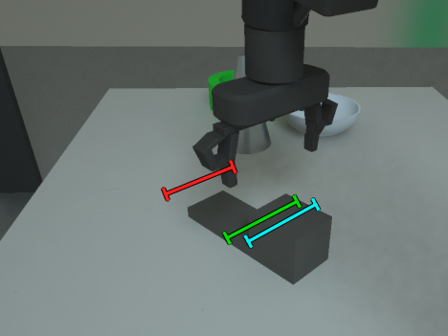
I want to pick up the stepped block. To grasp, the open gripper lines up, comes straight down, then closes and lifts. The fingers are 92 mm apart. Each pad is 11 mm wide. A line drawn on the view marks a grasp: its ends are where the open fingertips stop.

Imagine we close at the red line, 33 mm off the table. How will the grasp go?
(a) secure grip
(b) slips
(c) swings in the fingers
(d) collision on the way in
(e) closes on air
e
